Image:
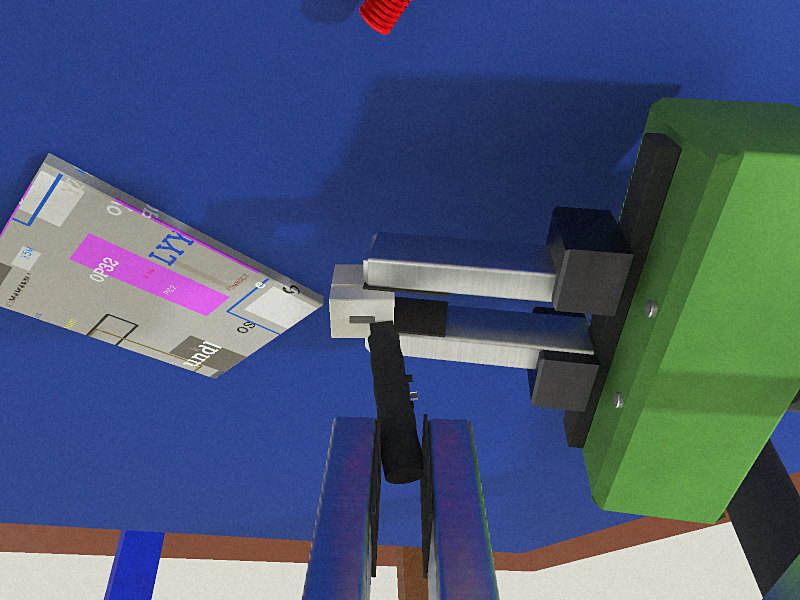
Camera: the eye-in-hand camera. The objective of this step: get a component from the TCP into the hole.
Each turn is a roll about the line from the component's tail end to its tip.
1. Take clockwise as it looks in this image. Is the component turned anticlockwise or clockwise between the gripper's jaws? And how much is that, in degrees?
5° anticlockwise

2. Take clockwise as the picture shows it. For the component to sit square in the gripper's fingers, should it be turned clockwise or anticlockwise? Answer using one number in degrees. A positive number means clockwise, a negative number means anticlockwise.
5

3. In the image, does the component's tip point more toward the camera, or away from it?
Away
